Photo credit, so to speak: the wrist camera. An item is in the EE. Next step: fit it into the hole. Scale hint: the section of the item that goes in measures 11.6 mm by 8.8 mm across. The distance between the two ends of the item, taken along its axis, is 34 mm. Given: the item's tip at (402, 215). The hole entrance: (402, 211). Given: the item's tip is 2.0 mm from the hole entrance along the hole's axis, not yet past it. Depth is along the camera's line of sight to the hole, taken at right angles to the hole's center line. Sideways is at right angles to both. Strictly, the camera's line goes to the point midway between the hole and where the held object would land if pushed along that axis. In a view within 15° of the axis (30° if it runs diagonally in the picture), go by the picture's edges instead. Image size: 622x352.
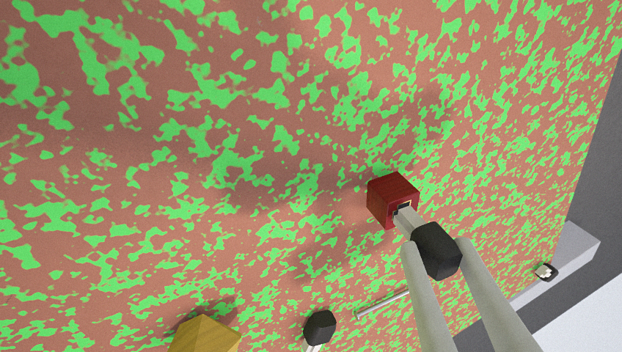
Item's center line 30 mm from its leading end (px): (443, 261)
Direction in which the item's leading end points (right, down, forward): [-0.37, -0.57, 0.73]
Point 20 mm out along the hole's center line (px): (429, 239)
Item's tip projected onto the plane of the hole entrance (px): (400, 212)
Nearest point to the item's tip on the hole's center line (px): (405, 214)
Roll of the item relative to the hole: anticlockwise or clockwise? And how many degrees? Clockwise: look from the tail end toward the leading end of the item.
0°
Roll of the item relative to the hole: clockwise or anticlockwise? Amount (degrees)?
0°
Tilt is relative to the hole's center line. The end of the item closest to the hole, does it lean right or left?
It leans right.
